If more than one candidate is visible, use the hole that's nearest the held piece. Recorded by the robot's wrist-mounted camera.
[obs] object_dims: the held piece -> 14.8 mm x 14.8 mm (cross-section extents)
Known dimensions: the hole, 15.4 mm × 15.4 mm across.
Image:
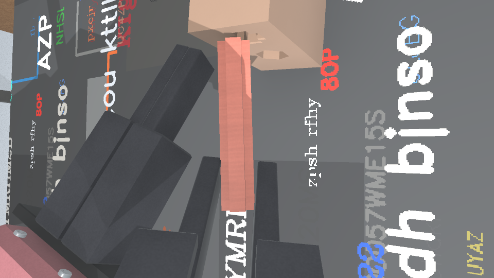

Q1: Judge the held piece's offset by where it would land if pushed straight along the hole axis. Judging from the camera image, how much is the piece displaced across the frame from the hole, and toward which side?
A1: 6 mm toward the left
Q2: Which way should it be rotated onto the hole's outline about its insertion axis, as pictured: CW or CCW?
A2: CCW
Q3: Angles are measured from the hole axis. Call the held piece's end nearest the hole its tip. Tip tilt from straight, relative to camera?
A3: 2.9° away from the camera.
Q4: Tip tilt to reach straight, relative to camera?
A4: 2.9° toward the camera.
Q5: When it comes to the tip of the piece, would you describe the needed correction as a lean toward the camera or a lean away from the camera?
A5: Toward
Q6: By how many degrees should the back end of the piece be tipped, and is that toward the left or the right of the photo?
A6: 5.4°, toward the left.
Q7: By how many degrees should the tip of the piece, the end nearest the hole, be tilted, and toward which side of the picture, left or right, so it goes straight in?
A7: 5.4° to the right
